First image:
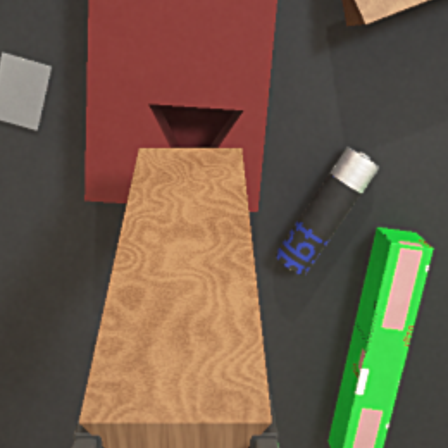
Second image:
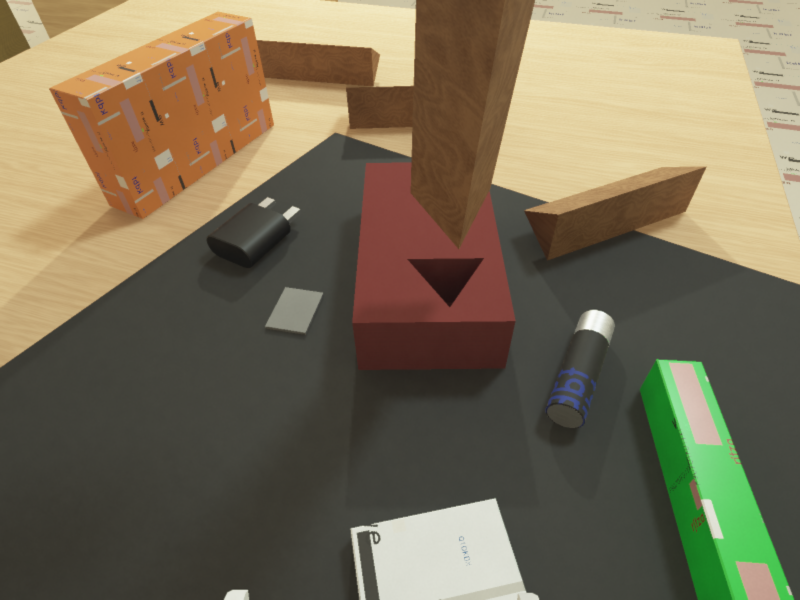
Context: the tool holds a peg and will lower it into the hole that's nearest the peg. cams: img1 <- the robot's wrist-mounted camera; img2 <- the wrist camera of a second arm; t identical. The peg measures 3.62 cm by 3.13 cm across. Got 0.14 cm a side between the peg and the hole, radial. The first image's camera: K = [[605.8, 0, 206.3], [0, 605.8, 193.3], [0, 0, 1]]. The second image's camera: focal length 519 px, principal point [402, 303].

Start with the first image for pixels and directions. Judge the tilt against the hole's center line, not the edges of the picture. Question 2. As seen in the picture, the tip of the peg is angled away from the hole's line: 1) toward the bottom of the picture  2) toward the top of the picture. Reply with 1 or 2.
2
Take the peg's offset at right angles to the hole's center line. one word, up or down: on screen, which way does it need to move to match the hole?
up
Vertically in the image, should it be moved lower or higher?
Higher
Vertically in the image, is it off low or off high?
Low
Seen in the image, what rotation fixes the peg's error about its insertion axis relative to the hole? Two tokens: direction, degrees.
clockwise 4
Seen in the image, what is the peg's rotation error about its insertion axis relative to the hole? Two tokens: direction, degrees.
anticlockwise 4
